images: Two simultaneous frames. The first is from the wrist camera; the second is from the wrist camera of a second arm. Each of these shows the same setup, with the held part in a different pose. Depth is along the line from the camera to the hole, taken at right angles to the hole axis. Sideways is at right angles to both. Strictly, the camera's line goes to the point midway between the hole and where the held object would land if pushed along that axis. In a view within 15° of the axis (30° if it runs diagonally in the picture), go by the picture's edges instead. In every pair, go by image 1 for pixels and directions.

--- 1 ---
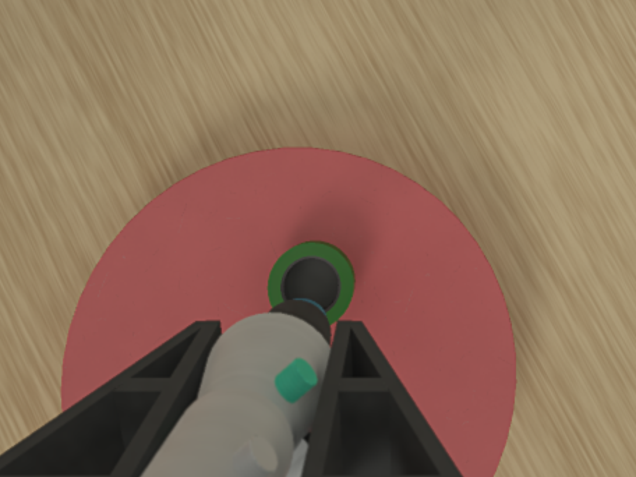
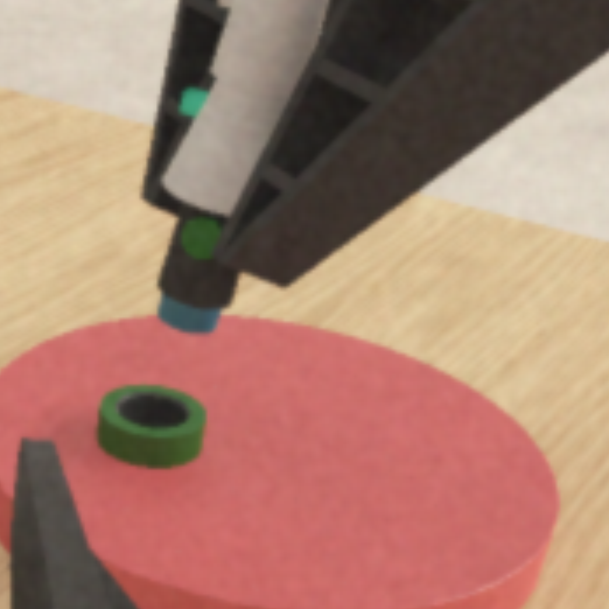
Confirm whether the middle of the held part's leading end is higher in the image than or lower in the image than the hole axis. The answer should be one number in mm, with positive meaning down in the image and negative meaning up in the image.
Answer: 5

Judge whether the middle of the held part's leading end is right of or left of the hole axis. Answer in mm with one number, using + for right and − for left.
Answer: 0
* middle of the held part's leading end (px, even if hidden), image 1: x=301, y=324
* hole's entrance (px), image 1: x=310, y=286
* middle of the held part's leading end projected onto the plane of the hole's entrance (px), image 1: x=312, y=308

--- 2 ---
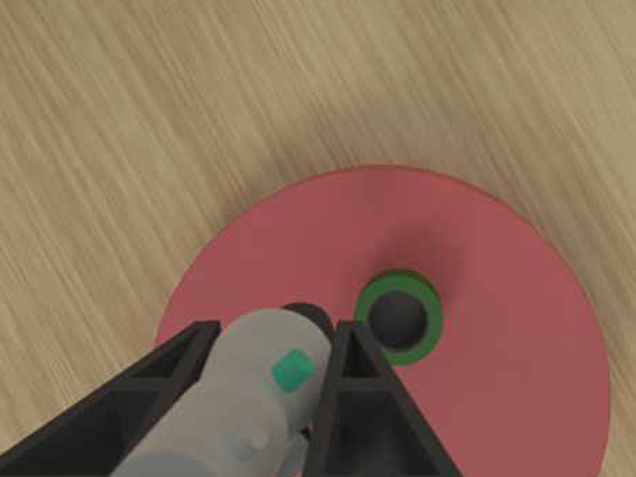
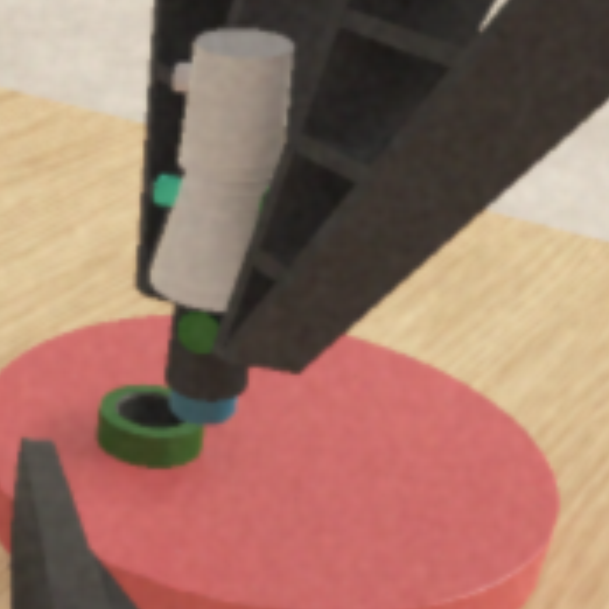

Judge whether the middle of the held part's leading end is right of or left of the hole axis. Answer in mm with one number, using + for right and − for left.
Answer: -18
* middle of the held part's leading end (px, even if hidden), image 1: x=306, y=329
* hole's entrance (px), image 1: x=397, y=321
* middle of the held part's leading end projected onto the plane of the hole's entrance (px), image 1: x=315, y=312

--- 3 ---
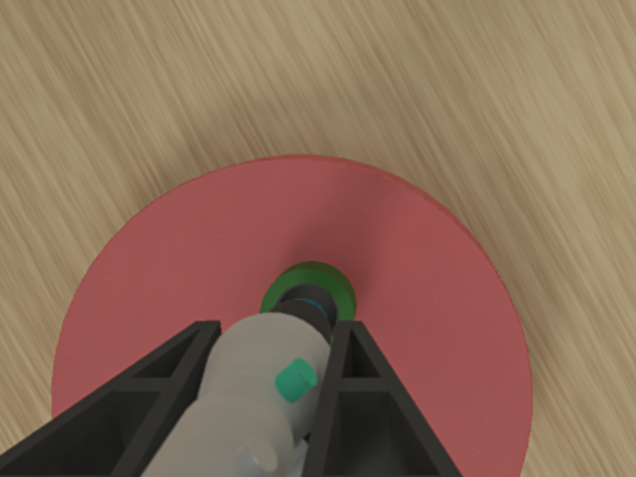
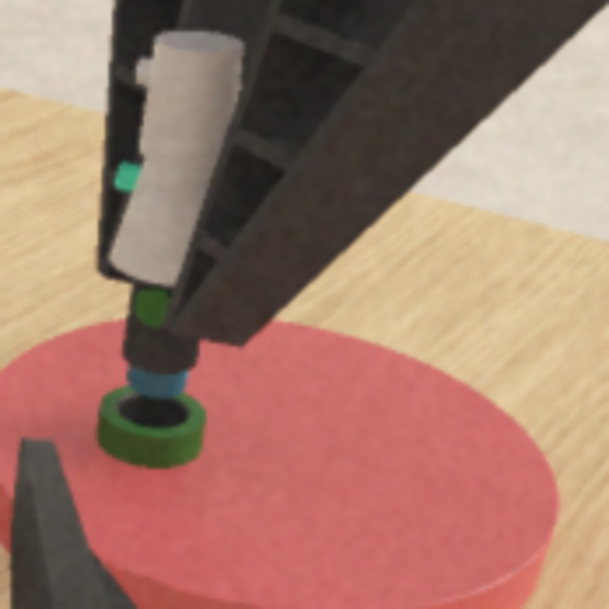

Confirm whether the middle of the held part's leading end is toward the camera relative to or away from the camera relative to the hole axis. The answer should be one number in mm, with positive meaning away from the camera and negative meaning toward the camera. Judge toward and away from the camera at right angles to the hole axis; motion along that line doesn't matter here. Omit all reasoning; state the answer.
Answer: 0

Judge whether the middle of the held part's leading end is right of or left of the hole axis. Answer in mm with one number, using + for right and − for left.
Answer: 0
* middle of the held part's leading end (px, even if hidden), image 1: x=301, y=324
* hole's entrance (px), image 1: x=306, y=315
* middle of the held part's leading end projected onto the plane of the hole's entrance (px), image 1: x=306, y=315
